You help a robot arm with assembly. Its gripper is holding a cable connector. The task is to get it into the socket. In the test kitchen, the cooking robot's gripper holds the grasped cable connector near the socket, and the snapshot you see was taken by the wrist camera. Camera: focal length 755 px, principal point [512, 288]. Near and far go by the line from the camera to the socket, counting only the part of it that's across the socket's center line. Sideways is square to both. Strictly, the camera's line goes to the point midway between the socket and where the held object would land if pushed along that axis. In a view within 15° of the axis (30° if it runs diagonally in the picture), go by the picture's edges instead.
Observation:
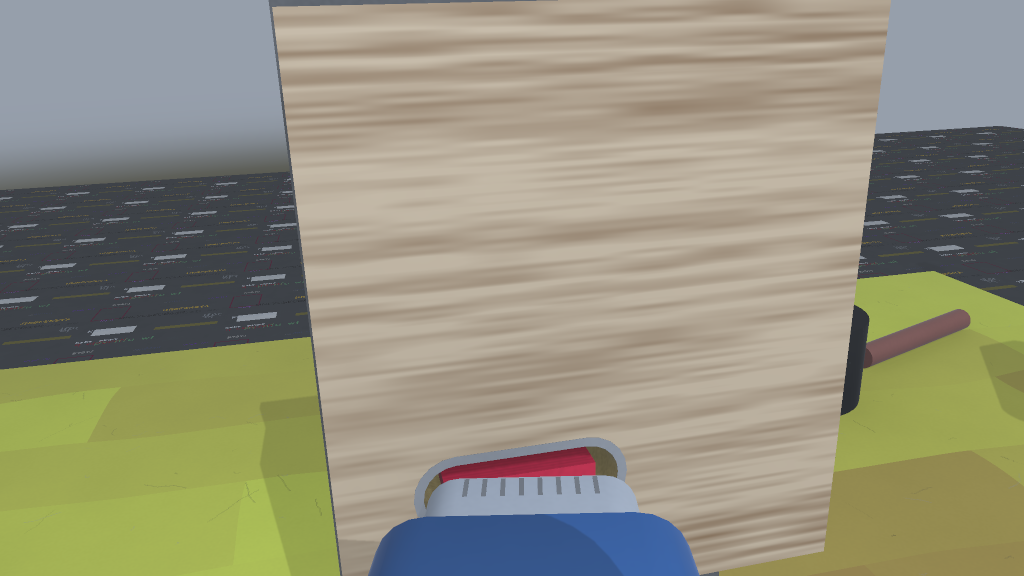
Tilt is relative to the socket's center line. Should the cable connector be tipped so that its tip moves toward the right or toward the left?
Its tip should move toward the left.
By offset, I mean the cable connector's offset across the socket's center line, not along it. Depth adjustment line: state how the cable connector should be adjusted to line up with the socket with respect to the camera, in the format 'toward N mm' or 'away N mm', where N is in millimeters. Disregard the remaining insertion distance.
away 1 mm
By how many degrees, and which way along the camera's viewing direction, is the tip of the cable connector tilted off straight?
8.5° away from the camera
